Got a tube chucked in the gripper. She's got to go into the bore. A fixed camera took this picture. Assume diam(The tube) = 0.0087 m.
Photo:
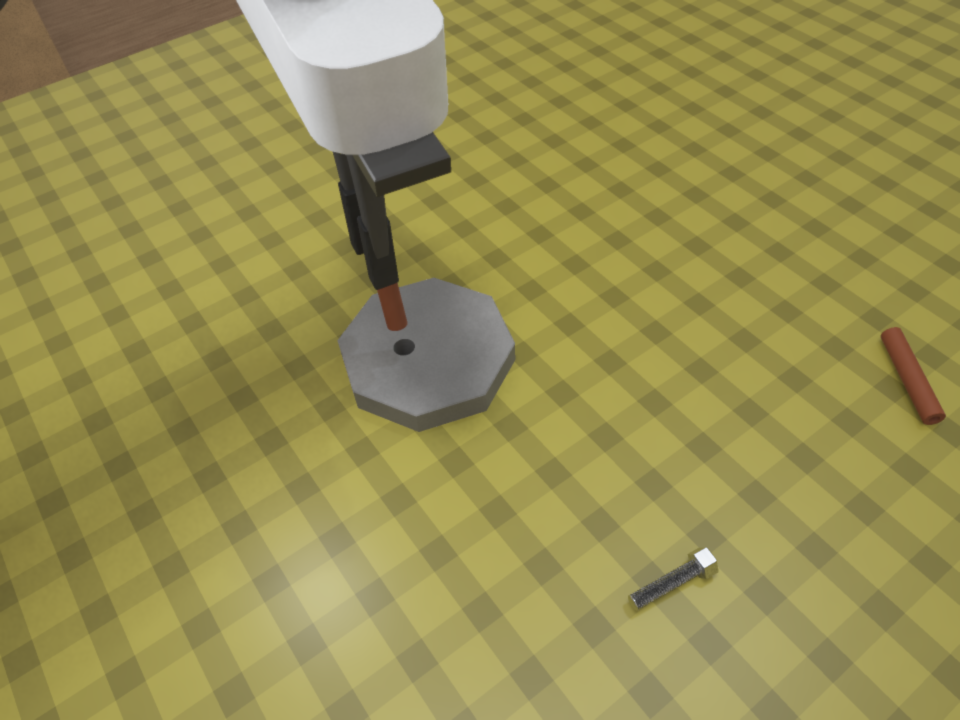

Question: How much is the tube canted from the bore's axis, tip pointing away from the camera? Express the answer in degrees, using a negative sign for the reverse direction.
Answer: -12

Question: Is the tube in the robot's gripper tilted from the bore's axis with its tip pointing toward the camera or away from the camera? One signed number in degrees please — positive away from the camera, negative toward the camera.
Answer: -12

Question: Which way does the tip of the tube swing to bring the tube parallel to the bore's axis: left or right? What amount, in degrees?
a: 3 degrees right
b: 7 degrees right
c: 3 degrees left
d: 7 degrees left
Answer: c

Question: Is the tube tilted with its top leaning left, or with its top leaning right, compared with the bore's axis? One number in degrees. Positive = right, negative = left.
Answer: -3

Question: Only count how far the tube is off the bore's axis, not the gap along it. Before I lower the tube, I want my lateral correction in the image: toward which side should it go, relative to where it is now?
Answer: The right.

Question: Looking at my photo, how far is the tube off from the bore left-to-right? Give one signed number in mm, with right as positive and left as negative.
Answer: -1.0 mm

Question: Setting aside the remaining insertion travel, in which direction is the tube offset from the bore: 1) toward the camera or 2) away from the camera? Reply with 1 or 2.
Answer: 1

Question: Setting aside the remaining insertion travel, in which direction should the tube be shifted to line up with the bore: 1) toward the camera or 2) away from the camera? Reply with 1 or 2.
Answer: 2

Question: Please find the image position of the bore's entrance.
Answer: [404, 347]

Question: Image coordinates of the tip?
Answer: [397, 324]

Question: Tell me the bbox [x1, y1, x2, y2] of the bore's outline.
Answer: [393, 338, 414, 355]

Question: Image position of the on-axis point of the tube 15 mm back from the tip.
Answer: [389, 295]

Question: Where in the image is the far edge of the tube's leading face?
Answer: [396, 318]

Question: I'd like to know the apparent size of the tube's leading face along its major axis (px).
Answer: 21 px

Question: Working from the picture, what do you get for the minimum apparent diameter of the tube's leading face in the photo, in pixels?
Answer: 12 px

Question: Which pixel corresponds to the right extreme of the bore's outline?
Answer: [414, 345]

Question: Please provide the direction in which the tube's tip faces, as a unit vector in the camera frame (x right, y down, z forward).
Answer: [0.14, 0.75, 0.65]

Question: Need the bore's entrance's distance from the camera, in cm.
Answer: 33.1 cm

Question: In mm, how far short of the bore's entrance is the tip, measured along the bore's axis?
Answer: 16.8 mm

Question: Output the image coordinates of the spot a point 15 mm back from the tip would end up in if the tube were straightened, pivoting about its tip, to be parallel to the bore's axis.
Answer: [392, 300]

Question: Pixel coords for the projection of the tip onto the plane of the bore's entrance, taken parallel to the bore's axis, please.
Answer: [402, 349]
